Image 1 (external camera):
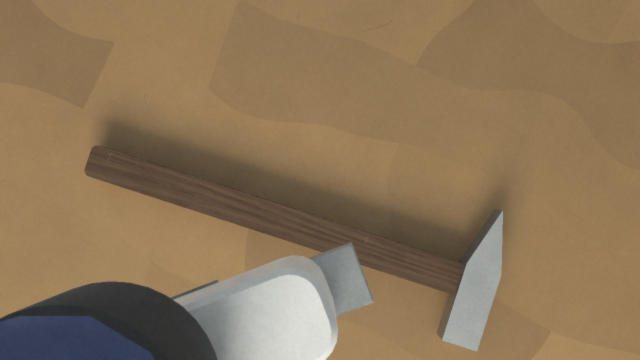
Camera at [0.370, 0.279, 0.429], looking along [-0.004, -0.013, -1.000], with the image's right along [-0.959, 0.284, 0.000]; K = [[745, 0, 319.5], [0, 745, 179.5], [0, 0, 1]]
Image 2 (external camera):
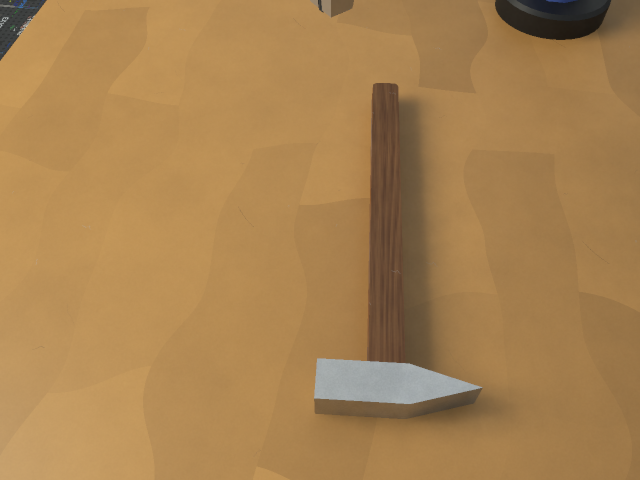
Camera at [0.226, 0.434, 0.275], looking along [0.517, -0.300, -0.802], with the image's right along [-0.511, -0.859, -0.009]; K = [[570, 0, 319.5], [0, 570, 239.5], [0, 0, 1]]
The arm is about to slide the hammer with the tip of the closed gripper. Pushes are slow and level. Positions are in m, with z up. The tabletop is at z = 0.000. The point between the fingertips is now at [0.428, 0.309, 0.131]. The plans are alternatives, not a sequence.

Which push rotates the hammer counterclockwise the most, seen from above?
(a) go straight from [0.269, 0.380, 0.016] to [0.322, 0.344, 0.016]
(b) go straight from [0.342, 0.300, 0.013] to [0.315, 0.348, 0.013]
(b)

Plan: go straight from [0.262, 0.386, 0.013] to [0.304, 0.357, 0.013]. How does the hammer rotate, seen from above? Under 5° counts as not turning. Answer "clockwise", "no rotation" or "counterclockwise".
no rotation
